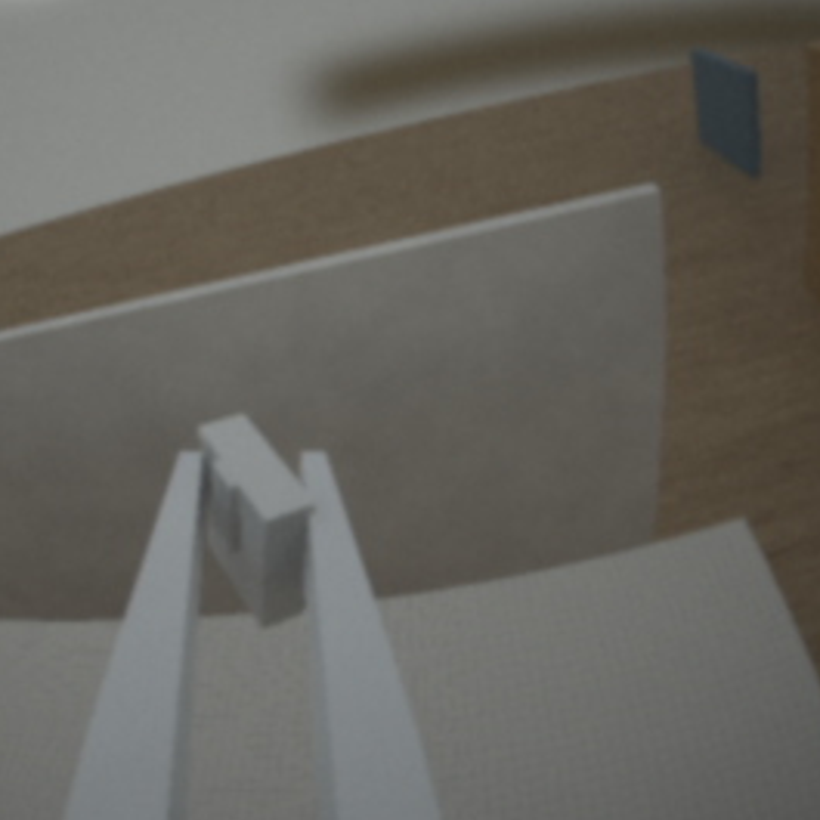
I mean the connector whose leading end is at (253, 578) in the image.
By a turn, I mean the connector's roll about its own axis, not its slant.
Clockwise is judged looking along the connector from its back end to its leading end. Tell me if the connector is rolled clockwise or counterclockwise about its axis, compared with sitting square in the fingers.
Counterclockwise
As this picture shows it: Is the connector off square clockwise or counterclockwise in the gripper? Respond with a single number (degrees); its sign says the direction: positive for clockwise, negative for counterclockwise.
-26
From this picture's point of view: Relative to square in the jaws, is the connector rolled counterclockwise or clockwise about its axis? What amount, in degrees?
26° counterclockwise
